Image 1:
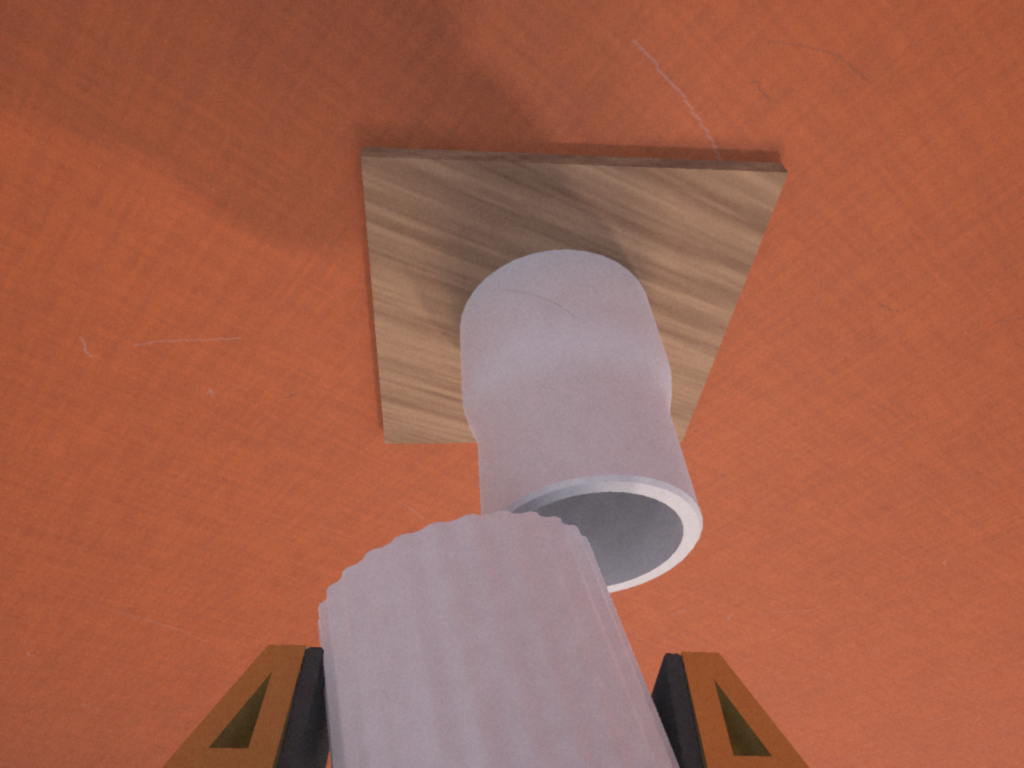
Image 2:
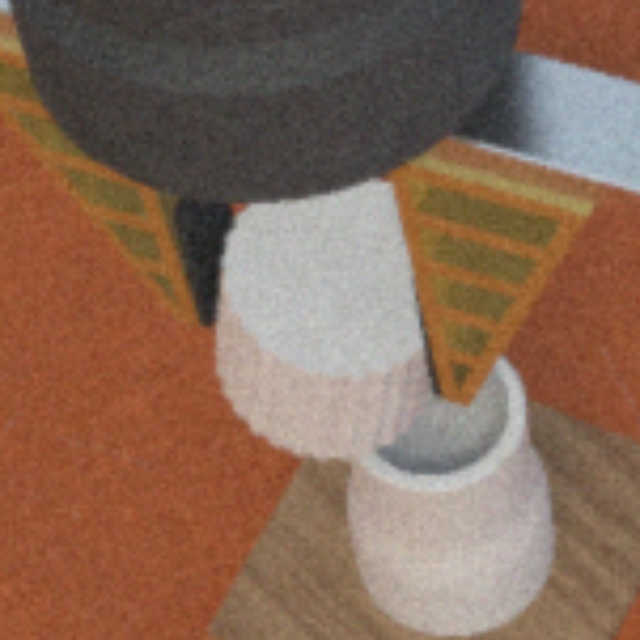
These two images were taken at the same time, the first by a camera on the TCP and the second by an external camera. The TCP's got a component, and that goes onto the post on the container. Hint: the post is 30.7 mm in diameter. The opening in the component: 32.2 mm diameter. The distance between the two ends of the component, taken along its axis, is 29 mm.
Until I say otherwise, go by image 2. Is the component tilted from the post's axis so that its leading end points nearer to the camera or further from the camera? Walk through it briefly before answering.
Leading end at (326, 358)
20 mm back along its center line: (334, 299)
If it were straight, that would be at (312, 289)
The difference has a component of 12.5 px nearer to the camera
At about 5.37 px/mm, that's 12.5 / 5.37 = 2.3 mm
Its tail end leans asin(2.3 / 20) = 7° that way, so its leading end points further from the camera
Answer: further

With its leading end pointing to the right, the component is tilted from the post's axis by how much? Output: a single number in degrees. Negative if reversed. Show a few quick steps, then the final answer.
Leading end at (326, 358)
20 mm back along its center line: (334, 299)
If it were straight, that would be at (312, 289)
The difference has a component of 20.5 px to the right
At about 6.28 px/mm, that's 20.5 / 6.28 = 3.3 mm
Its tail end leans asin(3.3 / 20) = 9° that way, so its leading end points to the left
Answer: -9

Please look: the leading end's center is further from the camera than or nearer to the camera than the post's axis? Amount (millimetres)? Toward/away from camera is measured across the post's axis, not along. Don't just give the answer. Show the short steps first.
Image 2: leading end at (326, 358), post at (433, 409)
Image 1: leading end at (460, 593), post at (593, 545)
Let g be the gap along the axis, d the offset away from image 2's camera, and s the offset to the right in image 2
s ≈ -16.0 mm
In image 2 it looks 10.5 mm out along the axis: 0.53 g + 0.84 d + 0.02 s = 10.5
In image 1 it looks 3.4 mm out along the axis: 0.86 g - 0.47 d - 0.18 s = 3.4
Solving: g = 5.7 mm, d = 9.3 mm
Answer: further, 9.3 mm
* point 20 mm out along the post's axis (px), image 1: (619, 693)
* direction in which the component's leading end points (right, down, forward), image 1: [-0.27, -0.70, 0.66]
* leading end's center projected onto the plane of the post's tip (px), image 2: (329, 378)
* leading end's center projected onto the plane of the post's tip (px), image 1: (459, 554)

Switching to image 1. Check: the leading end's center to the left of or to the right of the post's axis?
left
